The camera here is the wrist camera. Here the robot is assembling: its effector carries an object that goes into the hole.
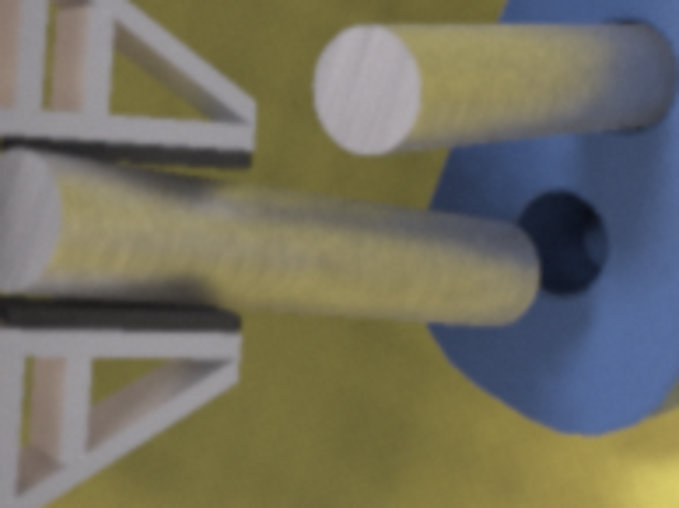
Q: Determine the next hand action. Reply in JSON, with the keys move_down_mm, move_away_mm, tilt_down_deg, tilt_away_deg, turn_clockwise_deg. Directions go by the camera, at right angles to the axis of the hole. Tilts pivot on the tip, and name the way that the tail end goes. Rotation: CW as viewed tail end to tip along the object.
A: {"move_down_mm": -1.3, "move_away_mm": -0.6, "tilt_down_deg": 10, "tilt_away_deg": -2, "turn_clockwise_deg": 0}
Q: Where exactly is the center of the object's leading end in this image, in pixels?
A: [494, 273]
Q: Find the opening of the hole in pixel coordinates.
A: [557, 243]
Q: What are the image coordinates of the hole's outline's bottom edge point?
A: [568, 295]
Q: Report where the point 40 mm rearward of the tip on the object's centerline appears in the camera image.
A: [134, 233]
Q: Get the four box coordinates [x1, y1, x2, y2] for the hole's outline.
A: [511, 191, 604, 296]
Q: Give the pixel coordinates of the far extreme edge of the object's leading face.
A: [452, 282]
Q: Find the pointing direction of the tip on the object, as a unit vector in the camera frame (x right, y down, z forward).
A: [0.63, 0.11, 0.77]
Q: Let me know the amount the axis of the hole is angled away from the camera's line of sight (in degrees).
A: 29°
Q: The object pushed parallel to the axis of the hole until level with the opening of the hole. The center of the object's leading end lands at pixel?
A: [554, 260]
